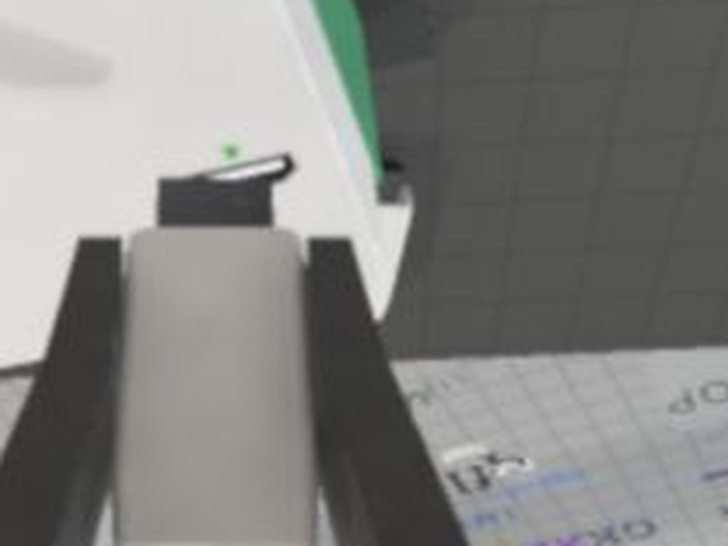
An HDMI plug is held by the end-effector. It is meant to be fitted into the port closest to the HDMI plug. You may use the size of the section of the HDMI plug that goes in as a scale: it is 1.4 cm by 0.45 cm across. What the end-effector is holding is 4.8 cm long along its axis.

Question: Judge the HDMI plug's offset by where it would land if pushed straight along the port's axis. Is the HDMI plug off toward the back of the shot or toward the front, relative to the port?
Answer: Toward the front

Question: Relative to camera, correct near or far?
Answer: Far

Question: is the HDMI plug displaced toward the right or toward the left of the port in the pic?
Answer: toward the left

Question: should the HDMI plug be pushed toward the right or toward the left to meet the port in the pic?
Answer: toward the right

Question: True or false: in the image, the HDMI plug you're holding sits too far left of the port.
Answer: True

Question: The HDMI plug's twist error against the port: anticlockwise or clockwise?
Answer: The twist error is clockwise.

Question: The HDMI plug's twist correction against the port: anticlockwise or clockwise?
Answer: The twist correction is anticlockwise.
